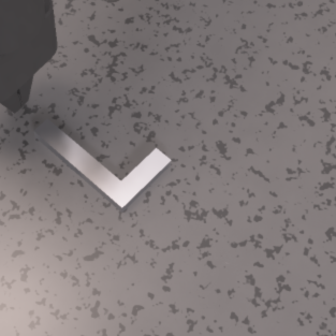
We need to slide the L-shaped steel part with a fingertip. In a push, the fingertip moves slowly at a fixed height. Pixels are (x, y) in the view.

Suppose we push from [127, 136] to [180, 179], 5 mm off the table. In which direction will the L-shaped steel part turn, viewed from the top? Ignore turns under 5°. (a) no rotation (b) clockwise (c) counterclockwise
b
